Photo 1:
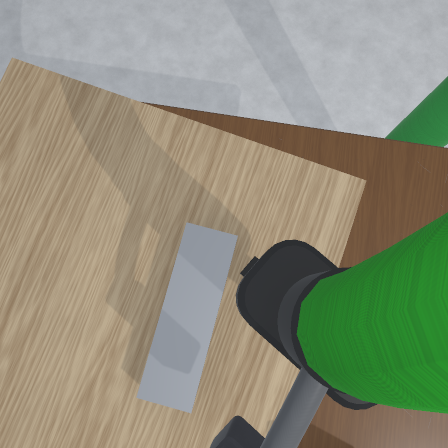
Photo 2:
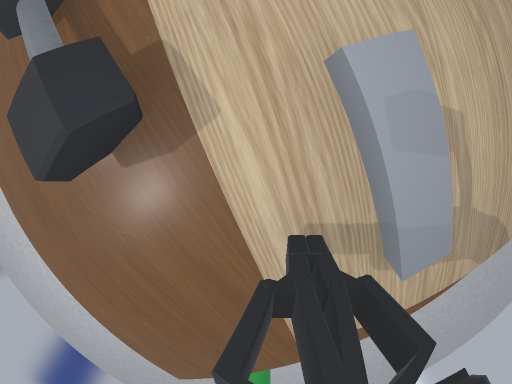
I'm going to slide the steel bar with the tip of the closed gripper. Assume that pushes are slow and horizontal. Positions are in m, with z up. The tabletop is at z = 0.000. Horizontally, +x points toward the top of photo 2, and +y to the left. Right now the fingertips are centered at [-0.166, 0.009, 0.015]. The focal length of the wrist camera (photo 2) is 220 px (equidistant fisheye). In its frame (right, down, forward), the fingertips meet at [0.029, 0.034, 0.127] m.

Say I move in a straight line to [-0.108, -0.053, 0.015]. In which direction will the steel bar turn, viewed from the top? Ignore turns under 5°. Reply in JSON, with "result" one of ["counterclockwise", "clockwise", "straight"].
{"result": "straight"}
